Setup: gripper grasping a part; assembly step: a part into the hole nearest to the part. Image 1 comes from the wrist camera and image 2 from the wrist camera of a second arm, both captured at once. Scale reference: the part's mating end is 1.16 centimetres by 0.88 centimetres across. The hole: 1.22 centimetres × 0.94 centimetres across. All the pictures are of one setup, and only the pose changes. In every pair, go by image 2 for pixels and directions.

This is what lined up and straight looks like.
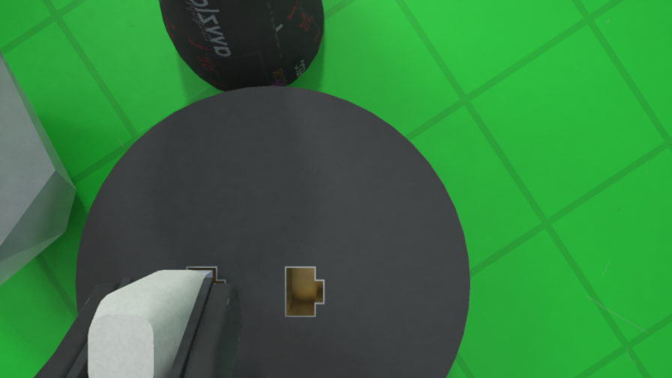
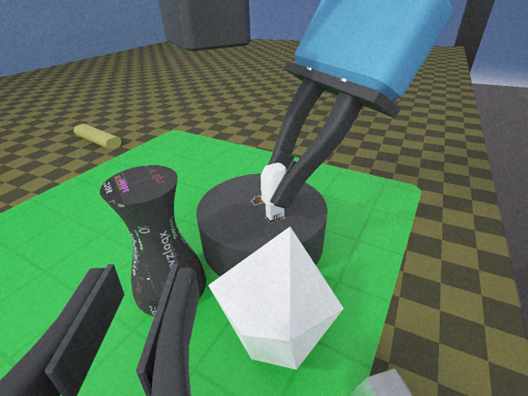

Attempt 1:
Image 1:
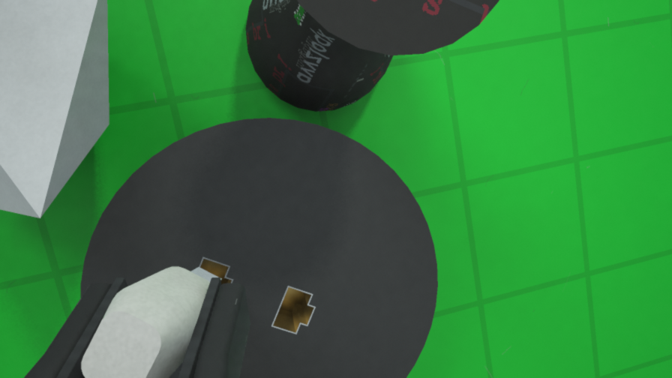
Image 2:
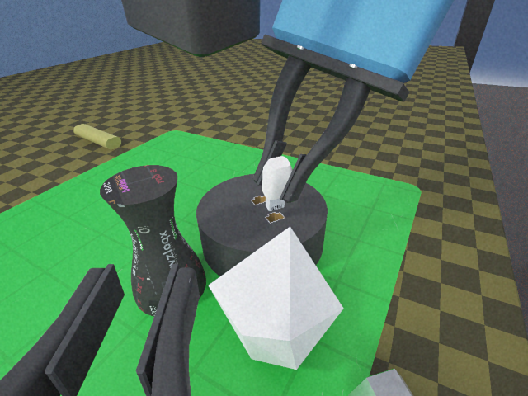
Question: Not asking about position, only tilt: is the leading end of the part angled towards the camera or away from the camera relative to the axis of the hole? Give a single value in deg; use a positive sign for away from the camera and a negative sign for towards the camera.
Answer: 12
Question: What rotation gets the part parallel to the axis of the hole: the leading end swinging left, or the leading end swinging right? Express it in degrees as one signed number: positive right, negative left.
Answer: 4
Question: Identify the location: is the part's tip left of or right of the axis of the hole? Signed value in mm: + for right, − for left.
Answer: -0.2
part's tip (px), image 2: (274, 206)
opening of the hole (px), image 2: (275, 217)
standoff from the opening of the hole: 11.4 mm

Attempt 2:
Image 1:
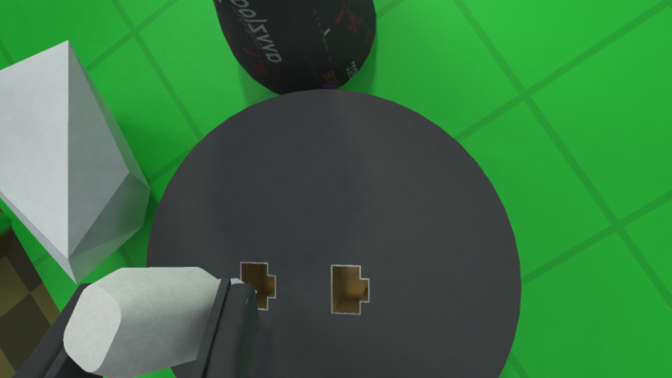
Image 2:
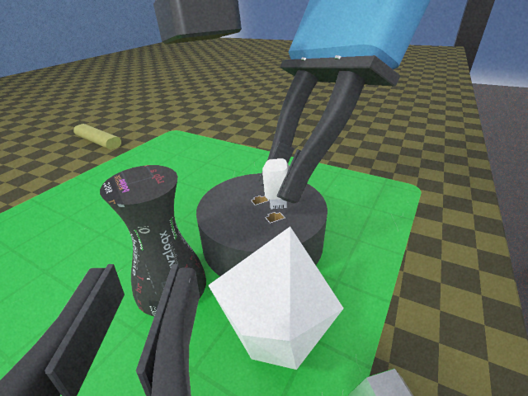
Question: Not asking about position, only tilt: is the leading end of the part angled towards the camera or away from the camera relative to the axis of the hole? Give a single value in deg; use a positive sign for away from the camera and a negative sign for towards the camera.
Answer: 16
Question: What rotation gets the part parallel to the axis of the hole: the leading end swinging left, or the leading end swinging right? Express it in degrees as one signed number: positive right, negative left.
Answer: -2
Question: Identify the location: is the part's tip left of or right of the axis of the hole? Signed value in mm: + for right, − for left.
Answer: 2.3
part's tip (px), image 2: (278, 205)
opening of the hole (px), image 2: (275, 217)
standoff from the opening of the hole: 10.8 mm
